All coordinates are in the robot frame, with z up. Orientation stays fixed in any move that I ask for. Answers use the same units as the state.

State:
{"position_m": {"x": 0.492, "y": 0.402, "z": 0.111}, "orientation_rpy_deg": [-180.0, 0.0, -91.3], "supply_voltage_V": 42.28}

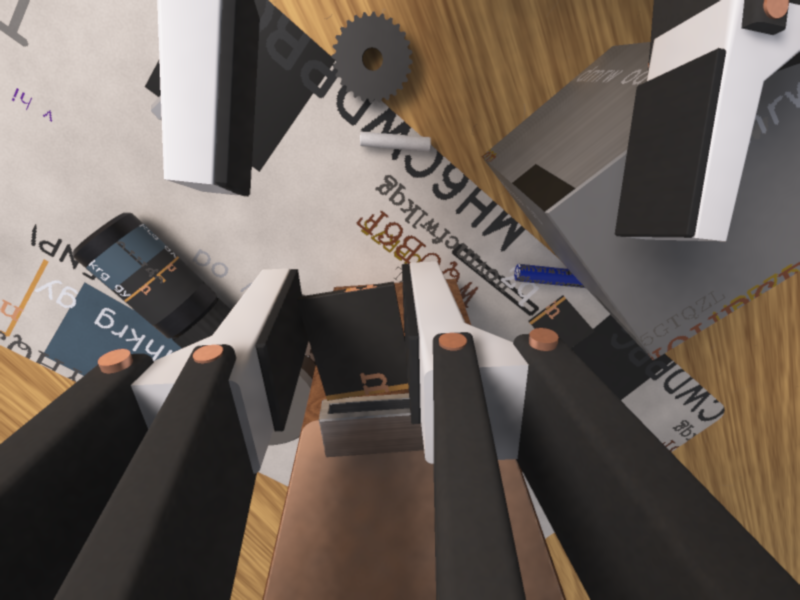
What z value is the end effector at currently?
0.111 m
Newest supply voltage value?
42.28 V
